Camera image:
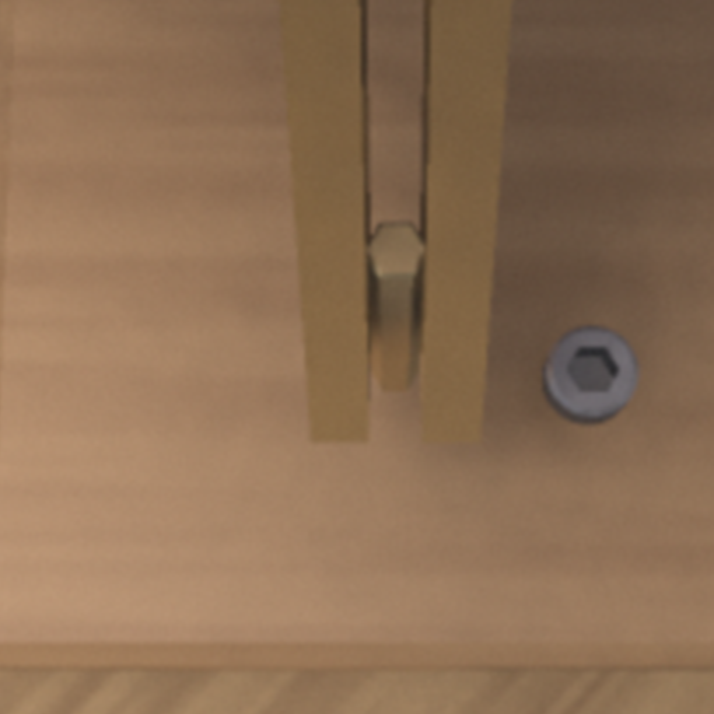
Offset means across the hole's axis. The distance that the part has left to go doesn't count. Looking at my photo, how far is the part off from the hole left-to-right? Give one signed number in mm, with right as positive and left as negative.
-13.3 mm
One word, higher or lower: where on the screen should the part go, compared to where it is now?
higher
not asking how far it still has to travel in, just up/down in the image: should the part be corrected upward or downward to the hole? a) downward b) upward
b
